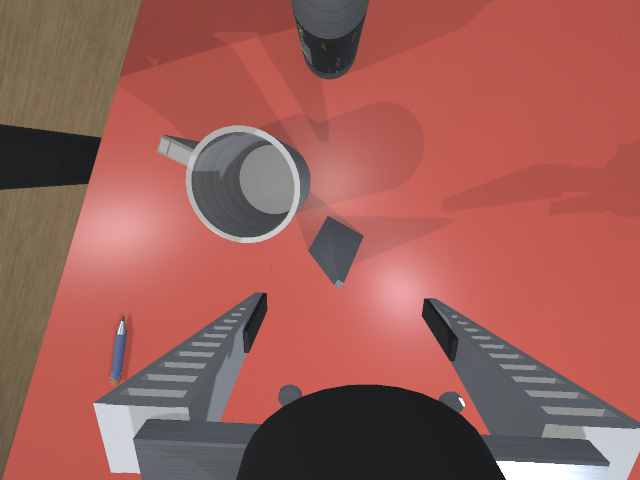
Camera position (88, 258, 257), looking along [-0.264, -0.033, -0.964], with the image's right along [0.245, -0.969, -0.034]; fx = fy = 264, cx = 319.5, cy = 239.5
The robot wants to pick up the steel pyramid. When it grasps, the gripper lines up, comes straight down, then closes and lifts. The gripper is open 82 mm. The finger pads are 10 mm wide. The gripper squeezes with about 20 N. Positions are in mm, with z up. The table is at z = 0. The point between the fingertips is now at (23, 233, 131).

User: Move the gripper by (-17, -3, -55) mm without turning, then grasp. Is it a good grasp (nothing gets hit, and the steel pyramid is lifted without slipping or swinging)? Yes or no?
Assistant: No

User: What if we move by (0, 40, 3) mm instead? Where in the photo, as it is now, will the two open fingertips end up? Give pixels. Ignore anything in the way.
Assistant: (189, 286) and (348, 291)

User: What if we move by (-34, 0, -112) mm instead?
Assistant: (286, 276) and (370, 278)
